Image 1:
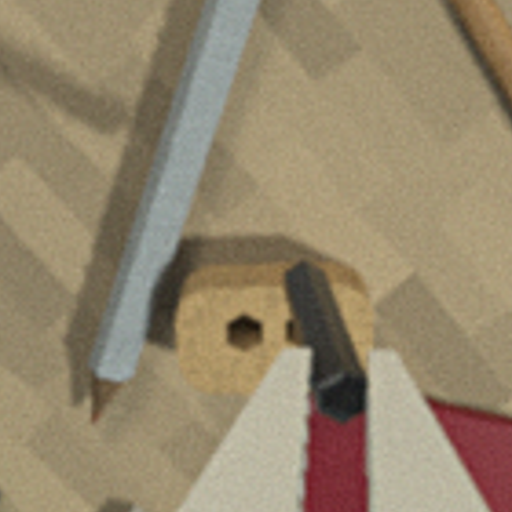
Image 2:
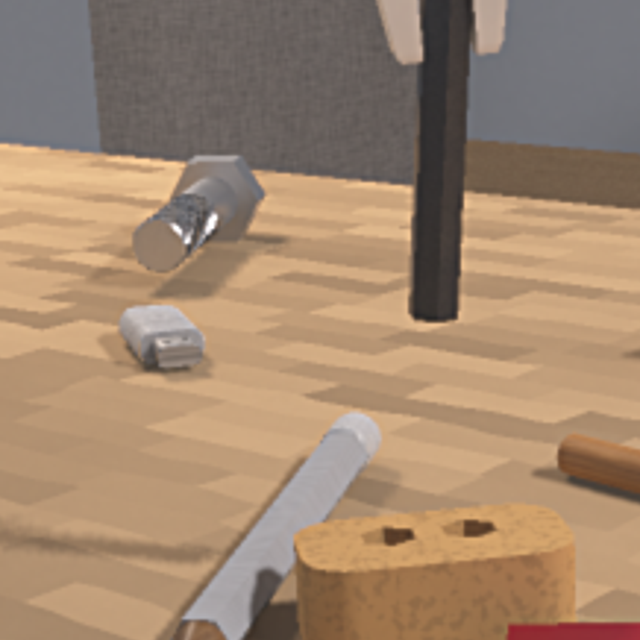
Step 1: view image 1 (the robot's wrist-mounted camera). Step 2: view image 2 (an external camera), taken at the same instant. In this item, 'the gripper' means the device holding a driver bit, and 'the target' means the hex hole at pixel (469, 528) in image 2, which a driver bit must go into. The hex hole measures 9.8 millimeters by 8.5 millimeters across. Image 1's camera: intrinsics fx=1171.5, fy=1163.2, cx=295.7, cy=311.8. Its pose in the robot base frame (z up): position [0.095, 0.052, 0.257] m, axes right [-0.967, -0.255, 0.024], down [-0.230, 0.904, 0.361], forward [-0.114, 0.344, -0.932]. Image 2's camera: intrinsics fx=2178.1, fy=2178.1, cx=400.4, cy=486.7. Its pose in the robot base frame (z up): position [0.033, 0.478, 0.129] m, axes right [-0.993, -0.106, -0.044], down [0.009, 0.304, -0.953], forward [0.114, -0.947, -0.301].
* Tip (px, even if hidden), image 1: (303, 280)
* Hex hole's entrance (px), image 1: (304, 331)
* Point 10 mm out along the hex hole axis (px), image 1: (305, 348)
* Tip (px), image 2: (433, 318)
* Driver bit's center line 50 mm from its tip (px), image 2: (445, 13)
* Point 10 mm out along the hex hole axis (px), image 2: (467, 469)
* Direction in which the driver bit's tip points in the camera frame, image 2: [-0.04, 0.96, 0.28]
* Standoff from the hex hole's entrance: 30 mm
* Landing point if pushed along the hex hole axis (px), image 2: (439, 488)
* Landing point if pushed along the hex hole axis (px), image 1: (299, 234)

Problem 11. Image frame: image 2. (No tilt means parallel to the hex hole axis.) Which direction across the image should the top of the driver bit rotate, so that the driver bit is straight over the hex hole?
Left

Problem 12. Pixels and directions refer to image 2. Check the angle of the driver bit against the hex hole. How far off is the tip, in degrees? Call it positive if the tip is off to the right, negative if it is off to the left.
-4.5°

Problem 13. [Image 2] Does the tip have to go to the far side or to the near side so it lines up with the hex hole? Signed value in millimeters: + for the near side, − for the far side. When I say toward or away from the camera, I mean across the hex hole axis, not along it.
22

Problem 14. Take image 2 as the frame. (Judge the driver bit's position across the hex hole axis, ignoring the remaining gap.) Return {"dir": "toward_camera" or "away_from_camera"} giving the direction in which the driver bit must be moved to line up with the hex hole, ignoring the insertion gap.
{"dir": "toward_camera"}

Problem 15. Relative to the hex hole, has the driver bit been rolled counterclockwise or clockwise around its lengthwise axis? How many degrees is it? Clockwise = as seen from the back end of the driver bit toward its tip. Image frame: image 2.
Clockwise, 1.7 degrees

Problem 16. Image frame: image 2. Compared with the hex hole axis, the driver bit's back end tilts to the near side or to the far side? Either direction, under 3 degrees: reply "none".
none
